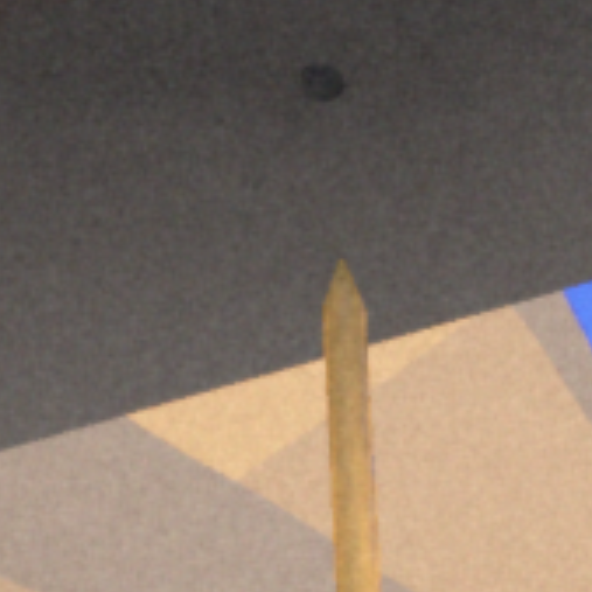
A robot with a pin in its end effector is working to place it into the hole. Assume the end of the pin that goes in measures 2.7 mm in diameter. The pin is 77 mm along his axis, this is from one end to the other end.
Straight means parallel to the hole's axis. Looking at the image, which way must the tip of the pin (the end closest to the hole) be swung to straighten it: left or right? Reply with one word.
right
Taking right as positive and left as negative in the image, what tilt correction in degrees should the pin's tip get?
6°
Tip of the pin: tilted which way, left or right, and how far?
6° to the left
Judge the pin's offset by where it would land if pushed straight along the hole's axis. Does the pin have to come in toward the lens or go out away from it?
in
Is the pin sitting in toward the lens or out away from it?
out
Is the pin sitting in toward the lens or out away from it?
out
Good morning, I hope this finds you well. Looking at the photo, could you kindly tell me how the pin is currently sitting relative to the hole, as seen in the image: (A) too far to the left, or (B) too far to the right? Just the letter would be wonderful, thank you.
B
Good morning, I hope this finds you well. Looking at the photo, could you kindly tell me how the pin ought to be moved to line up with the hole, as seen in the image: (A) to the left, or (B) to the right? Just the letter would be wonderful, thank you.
A
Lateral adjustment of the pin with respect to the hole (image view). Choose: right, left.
Left
